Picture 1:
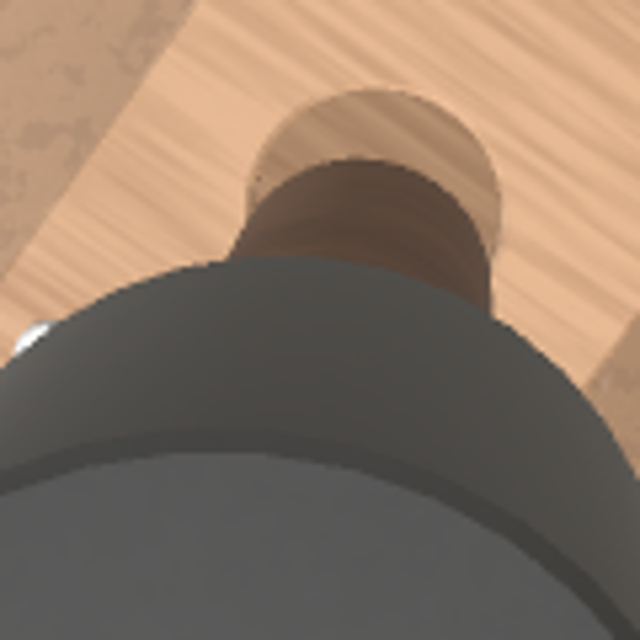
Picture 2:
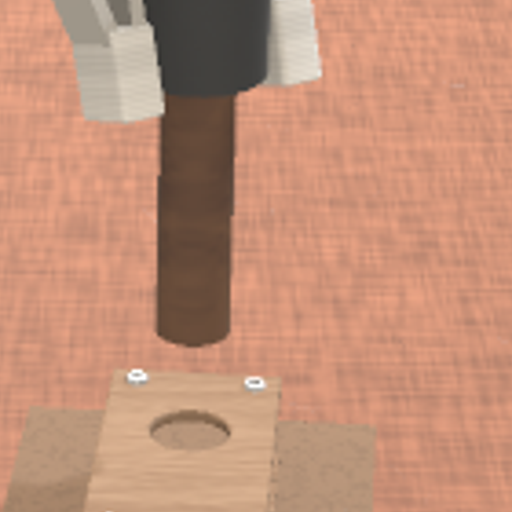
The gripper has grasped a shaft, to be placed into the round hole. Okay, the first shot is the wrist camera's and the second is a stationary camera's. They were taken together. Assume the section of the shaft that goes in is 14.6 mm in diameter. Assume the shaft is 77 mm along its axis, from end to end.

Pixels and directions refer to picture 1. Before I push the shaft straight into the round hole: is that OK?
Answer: Yes. It's lined up and straight, so guide it straight in.
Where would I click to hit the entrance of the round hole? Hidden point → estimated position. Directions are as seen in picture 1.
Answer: (377,213)
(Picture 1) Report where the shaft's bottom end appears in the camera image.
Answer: (360,287)
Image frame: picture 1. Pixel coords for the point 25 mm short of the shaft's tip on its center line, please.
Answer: (335,403)
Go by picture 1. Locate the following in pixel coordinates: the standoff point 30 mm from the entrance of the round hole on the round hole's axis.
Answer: (355,317)
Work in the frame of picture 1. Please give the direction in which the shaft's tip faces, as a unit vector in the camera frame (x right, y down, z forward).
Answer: [-0.06, -0.20, 0.98]
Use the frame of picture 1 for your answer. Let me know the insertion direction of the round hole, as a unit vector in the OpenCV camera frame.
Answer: [-0.06, -0.20, 0.98]
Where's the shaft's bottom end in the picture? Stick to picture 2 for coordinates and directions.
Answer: (192,330)
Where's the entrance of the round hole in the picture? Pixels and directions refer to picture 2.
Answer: (189,430)
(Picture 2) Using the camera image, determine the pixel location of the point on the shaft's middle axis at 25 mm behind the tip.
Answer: (195,214)
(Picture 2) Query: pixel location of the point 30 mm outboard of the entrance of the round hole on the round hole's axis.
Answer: (193,296)
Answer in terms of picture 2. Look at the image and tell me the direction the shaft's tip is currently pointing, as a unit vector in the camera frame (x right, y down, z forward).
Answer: [-0.03, 0.87, 0.49]
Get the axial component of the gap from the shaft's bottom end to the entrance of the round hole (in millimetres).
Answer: 23
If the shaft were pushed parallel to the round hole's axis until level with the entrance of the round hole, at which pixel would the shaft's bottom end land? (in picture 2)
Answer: (190,430)
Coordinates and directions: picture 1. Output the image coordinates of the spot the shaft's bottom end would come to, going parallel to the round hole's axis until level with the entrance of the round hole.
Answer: (376,213)
